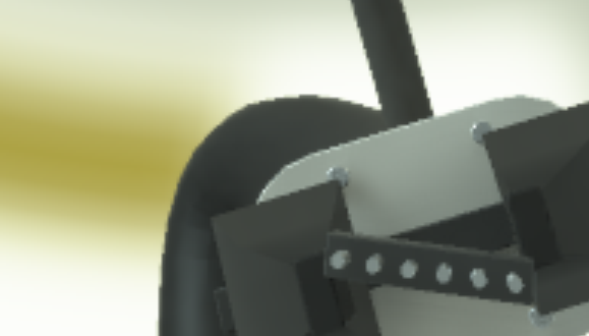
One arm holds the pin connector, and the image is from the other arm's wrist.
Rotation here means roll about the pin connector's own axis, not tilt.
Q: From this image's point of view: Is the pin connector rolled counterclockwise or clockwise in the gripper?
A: clockwise

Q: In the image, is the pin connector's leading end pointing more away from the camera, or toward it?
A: toward
